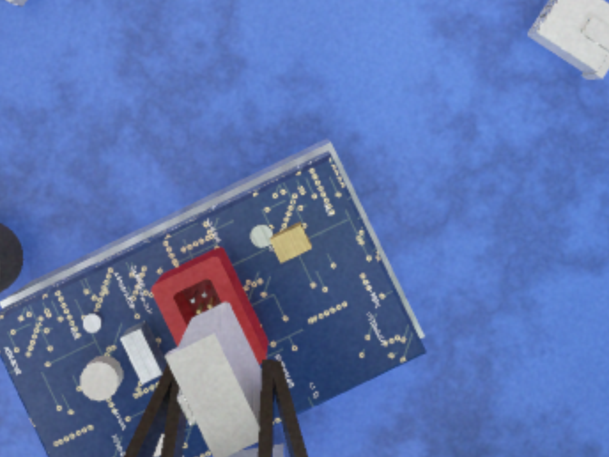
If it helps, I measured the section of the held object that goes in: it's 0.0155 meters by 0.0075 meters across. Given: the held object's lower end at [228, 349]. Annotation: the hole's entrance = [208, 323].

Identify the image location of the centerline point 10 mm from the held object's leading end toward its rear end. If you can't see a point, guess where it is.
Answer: [221, 372]
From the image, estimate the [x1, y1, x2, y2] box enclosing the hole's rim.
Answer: [171, 277, 245, 370]
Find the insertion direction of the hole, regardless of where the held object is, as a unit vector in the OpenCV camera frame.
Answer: [0.00, 0.01, 1.00]
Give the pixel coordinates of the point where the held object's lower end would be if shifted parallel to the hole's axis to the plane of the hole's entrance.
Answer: [234, 327]
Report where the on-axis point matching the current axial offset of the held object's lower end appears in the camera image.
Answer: [200, 344]
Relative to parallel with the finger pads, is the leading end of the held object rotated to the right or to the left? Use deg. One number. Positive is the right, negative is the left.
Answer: 0
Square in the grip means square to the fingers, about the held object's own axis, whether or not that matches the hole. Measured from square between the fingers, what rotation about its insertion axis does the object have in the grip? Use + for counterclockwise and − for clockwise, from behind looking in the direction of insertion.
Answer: 26°
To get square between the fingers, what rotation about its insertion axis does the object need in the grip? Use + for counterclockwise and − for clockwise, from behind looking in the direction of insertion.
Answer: -26°
